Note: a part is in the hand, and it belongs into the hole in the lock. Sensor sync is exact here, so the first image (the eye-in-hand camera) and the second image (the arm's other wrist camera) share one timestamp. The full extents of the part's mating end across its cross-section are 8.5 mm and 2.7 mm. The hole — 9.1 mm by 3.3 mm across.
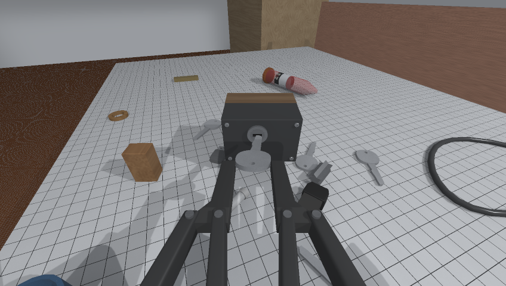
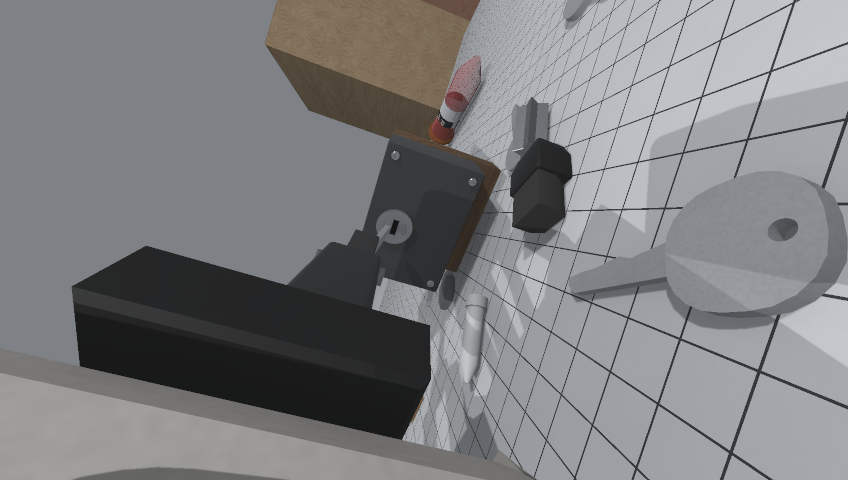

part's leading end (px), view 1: [257, 136]
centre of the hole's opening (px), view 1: [257, 135]
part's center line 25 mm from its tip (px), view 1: [255, 147]
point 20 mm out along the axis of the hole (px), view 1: [257, 147]
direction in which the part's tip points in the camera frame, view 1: [0.09, -0.41, 0.91]
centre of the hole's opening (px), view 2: [394, 227]
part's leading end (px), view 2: [387, 230]
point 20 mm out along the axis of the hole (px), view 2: [391, 242]
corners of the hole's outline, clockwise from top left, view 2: [393, 219], [399, 221], [394, 235], [389, 233]
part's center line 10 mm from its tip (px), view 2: [381, 237]
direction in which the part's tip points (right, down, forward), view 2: [0.22, -0.41, 0.88]
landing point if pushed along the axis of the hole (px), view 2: [388, 225]
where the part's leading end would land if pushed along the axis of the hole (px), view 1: [257, 132]
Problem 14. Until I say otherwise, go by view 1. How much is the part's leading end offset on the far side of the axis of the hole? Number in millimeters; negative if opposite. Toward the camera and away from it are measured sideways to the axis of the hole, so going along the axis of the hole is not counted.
-3.4
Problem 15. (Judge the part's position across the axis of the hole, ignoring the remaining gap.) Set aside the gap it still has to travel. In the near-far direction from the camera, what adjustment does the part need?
Move it farther from the camera.
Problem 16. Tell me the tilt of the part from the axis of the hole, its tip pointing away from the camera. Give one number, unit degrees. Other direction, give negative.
13
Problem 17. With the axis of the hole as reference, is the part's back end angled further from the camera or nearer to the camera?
nearer
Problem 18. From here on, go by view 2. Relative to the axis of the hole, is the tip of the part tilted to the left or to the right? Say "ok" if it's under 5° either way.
right
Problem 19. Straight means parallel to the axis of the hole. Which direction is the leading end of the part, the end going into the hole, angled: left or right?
right
